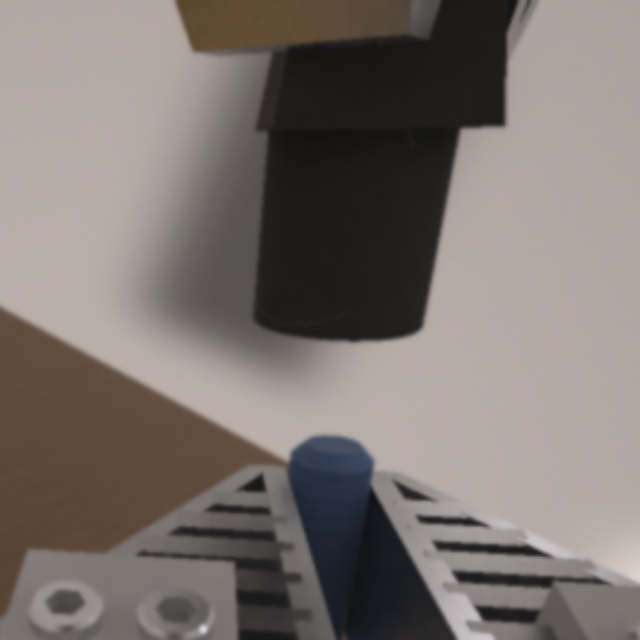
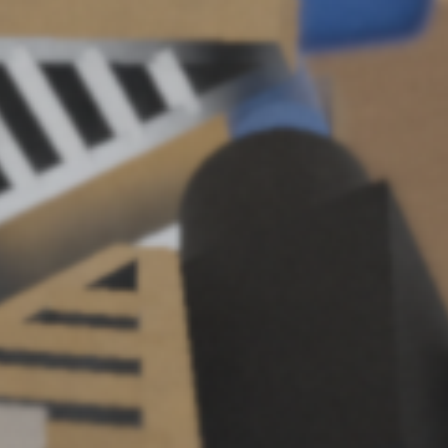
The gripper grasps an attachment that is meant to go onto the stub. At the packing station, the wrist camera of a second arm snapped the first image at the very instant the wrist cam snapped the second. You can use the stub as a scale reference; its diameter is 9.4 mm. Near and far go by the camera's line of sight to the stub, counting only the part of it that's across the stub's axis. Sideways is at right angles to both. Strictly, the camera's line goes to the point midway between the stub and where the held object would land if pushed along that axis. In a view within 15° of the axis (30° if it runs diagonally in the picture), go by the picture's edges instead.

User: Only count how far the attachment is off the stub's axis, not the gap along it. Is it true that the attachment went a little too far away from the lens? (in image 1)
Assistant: No
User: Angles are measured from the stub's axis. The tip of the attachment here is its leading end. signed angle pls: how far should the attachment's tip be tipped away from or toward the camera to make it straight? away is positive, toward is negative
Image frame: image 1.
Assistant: -1.6°
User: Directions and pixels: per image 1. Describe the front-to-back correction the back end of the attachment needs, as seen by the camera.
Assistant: Leaning away from the camera
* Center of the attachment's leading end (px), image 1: (335, 322)
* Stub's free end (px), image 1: (334, 444)
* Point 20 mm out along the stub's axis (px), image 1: (362, 257)
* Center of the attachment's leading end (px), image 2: (275, 213)
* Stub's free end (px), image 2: (282, 153)
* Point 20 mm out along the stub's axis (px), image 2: (310, 261)
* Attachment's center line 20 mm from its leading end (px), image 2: (297, 343)
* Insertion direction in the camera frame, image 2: [0.10, -0.58, 0.81]
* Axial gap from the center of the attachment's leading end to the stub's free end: 13.8 mm
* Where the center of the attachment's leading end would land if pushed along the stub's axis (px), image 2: (259, 143)
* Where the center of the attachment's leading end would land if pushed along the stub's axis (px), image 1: (317, 448)
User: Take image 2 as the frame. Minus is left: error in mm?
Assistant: -1.9 mm
